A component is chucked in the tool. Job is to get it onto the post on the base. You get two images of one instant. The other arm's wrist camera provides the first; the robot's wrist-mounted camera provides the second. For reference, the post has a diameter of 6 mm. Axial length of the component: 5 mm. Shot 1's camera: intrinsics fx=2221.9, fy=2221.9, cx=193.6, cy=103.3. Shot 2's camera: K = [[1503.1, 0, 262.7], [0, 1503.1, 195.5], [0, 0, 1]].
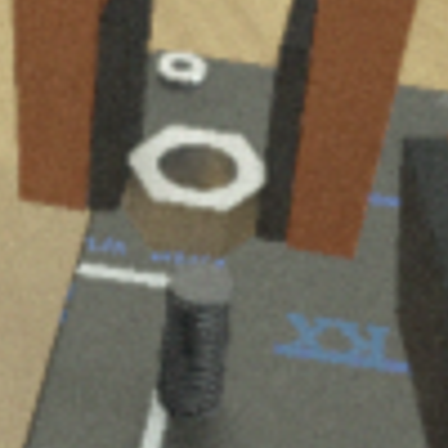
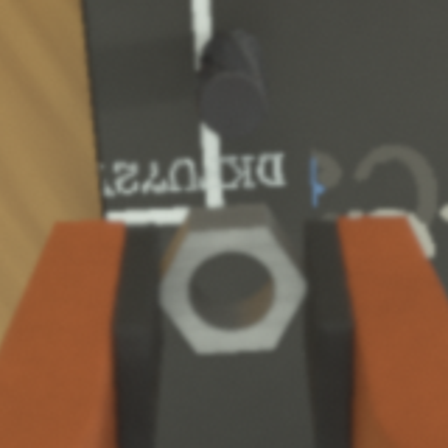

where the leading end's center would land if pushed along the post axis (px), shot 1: (179, 343)
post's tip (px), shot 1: (201, 281)
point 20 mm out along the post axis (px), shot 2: (233, 197)
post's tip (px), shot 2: (232, 106)
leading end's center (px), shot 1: (192, 219)
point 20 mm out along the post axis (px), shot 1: (222, 85)
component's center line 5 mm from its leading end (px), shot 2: (231, 290)
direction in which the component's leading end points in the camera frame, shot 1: [-0.09, 0.83, 0.56]
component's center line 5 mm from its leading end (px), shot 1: (198, 167)
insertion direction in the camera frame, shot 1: [-0.08, 0.82, 0.56]
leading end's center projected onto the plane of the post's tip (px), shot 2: (230, 201)

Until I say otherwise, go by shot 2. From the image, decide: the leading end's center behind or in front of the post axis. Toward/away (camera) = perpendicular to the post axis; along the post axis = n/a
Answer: behind
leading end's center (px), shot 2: (230, 263)

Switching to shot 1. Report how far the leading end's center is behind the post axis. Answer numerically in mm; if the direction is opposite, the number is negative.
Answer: -8.2
